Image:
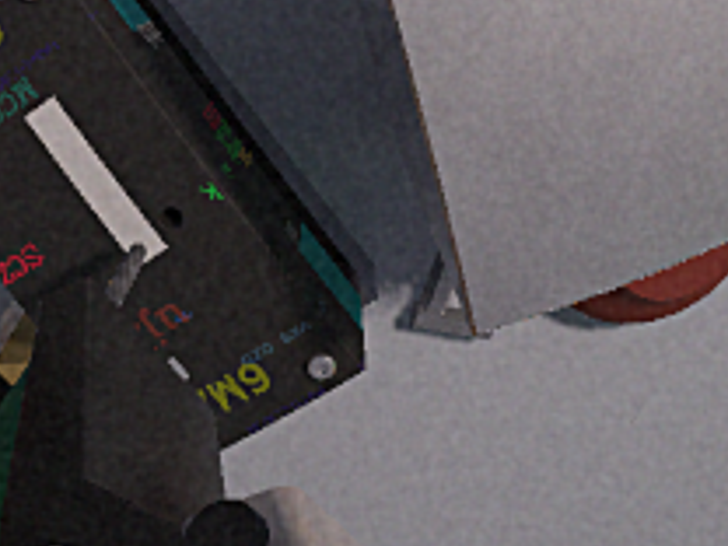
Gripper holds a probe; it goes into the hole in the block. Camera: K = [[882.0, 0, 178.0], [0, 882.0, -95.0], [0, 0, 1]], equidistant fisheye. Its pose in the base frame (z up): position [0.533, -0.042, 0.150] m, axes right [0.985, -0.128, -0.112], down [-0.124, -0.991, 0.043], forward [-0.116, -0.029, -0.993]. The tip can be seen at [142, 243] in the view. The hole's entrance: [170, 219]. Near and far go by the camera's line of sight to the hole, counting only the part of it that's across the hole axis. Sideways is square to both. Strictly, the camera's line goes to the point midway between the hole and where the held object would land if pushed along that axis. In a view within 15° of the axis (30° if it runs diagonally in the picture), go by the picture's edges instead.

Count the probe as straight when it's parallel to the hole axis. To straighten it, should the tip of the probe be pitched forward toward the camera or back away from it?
The tip should be pitched forward toward the camera.
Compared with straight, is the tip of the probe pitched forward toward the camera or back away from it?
The tip is pitched back away from the camera.
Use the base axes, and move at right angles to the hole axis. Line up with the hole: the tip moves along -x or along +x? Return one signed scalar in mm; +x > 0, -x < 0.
4
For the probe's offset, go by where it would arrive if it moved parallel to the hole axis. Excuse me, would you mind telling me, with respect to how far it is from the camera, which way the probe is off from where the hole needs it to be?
Too far from the camera
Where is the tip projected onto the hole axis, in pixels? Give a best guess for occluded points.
[162, 233]
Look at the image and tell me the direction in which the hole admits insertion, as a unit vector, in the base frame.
[0.04, -0.07, -1.00]
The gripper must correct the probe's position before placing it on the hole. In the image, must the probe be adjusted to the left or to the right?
To the right
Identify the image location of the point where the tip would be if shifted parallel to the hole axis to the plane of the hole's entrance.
[150, 229]
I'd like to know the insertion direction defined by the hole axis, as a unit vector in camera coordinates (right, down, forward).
[0.16, 0.02, 0.99]
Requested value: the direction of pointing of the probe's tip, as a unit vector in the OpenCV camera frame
[0.12, 0.07, 0.99]
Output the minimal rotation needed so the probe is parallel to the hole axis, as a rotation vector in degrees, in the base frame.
[2, -3, 0]
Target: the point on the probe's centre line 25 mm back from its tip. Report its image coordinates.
[112, 300]
